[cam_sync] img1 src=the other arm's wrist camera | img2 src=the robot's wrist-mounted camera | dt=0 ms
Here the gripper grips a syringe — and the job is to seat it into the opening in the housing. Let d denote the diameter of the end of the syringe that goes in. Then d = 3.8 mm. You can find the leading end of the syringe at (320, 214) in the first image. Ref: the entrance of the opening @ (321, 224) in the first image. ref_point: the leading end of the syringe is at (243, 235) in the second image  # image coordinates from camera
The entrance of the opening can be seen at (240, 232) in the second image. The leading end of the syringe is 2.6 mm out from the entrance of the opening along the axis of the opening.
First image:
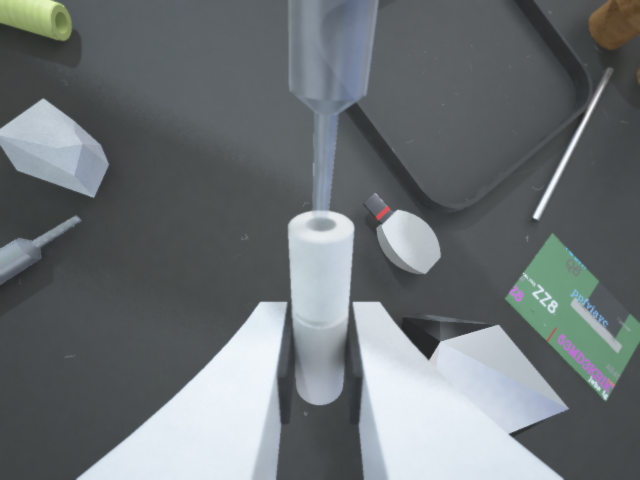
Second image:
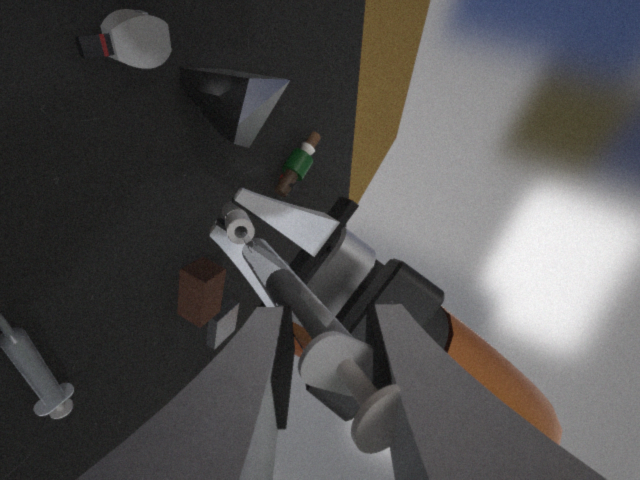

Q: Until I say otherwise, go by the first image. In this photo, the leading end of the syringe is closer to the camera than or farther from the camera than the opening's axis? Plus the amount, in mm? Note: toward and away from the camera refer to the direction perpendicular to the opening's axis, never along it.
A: Closer, 1.2 mm
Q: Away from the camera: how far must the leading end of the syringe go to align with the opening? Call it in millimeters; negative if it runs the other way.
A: 1.2
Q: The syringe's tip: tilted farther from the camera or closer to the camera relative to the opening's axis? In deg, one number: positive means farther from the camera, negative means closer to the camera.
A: 7
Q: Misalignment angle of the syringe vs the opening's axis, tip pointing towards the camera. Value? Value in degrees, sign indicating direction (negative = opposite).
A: -7
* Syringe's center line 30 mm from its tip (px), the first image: (331, 24)
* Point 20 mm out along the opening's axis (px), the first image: (322, 116)
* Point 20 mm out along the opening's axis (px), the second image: (245, 244)
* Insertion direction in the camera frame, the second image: [-0.32, -0.28, 0.90]
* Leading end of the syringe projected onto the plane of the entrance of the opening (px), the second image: (242, 233)
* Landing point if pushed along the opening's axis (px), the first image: (320, 227)
